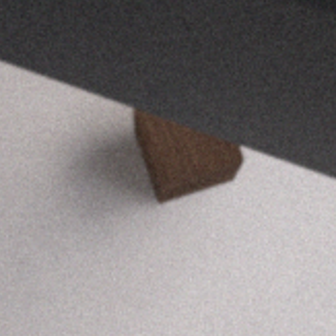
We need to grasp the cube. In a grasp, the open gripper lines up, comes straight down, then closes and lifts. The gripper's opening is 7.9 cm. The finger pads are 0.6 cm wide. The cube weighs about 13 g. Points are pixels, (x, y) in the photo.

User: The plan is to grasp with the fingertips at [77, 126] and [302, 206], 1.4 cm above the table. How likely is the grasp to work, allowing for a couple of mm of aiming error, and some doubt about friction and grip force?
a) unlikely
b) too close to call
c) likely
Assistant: b
